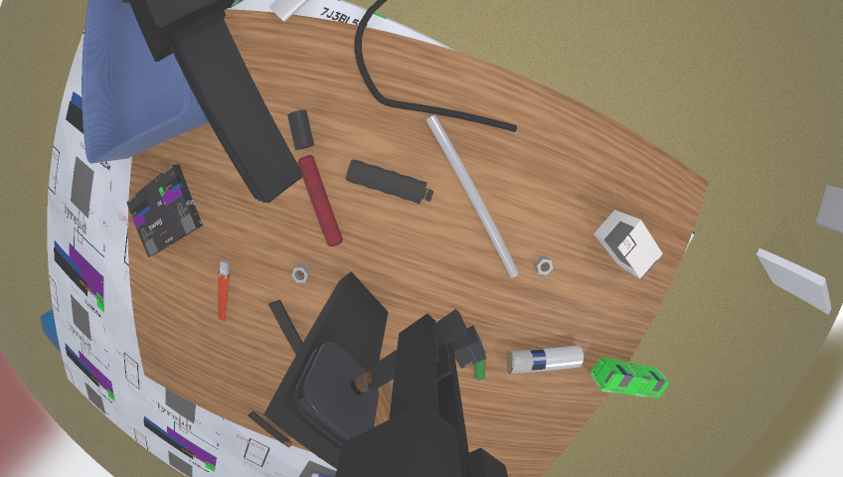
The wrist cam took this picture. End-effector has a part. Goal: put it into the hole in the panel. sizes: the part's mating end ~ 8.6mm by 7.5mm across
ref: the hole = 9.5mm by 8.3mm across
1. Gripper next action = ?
Turn the part 22° clockwise, as seen from its tail end. Then push it straight in.

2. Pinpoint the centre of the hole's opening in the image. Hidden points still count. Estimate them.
x=356, y=387

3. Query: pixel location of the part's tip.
x=360, y=385

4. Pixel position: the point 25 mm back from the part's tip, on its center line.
x=398, y=362

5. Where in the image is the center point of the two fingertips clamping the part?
x=425, y=335

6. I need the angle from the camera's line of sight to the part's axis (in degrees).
56

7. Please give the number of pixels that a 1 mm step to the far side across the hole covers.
1.1

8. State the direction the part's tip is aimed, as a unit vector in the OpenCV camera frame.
[-0.77, 0.61, 0.17]

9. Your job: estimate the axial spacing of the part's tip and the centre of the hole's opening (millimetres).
2.4

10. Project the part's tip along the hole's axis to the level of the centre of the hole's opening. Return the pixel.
x=357, y=387

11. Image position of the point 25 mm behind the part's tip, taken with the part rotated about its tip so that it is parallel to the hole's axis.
x=398, y=362

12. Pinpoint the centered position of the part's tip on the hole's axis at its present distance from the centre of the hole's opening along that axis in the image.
x=360, y=385
